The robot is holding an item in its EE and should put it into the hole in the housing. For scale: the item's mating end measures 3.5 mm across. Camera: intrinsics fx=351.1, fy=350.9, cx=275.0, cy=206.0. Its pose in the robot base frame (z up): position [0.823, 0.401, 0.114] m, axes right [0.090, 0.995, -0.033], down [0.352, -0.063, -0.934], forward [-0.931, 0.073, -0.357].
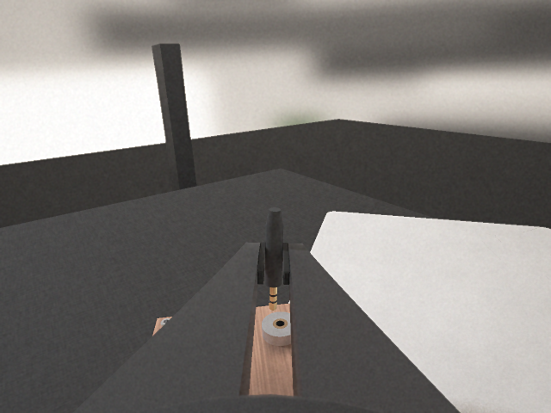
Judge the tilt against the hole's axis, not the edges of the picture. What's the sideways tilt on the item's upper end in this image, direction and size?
Right, 3.1°
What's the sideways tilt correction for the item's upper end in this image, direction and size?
Left, 3.1°
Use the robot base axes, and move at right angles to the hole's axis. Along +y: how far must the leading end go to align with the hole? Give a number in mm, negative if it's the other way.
+3.2
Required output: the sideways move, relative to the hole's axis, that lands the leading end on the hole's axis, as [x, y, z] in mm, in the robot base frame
[0.5, 3.2, 0.0]
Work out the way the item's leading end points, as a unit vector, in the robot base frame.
[0.01, -0.05, -1.00]
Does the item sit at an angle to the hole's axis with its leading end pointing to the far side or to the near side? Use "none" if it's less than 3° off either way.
none
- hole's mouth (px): (280, 323)
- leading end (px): (272, 308)
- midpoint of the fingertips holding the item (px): (274, 247)
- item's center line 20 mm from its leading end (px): (273, 271)
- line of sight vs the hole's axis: 50.6°
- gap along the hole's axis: 8.4 mm
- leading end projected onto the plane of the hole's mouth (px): (273, 323)
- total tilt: 3.1°
